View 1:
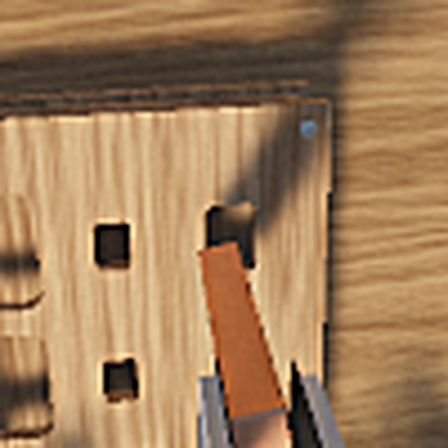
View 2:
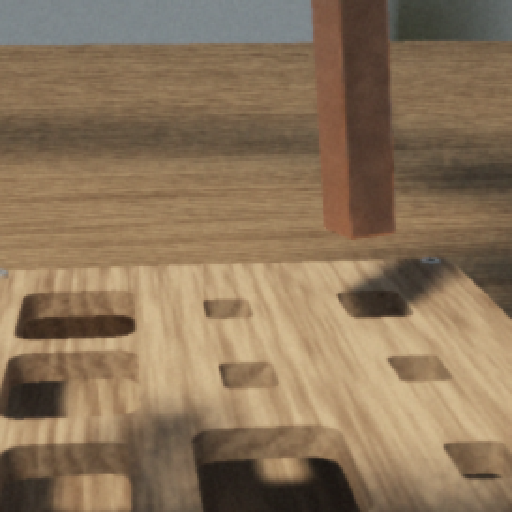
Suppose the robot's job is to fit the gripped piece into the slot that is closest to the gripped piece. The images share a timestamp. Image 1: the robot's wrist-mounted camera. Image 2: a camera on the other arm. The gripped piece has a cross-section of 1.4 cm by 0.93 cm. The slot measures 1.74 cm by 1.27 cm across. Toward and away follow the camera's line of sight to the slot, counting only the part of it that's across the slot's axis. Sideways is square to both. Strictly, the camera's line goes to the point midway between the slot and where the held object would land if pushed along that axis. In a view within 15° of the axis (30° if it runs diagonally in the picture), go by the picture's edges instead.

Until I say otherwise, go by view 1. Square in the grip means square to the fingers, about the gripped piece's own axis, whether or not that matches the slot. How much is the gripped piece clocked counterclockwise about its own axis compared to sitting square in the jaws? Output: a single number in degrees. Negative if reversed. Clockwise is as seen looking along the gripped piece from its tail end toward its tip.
13
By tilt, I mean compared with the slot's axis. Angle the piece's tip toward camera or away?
toward
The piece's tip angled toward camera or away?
away
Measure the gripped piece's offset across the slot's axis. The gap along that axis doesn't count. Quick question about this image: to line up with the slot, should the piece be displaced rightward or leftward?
It should be displaced rightward.
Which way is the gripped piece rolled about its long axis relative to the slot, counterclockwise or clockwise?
Counterclockwise
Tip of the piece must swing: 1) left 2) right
1
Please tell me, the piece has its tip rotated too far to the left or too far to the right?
Too far to the right.
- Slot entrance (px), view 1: (230, 239)
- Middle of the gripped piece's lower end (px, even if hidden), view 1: (223, 273)
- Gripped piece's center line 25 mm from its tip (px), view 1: (233, 315)
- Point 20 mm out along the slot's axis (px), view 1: (244, 272)
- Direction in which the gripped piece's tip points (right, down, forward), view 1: [-0.03, -0.33, 0.94]
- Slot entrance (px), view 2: (374, 303)
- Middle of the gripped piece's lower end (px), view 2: (358, 232)
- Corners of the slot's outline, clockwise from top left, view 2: (333, 291), (396, 290), (416, 316), (350, 318)
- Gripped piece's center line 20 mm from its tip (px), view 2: (354, 120)
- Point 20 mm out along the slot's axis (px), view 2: (378, 200)
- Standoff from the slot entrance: 14.7 mm
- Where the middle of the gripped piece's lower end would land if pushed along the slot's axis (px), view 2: (356, 307)
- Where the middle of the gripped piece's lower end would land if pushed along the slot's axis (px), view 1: (214, 250)
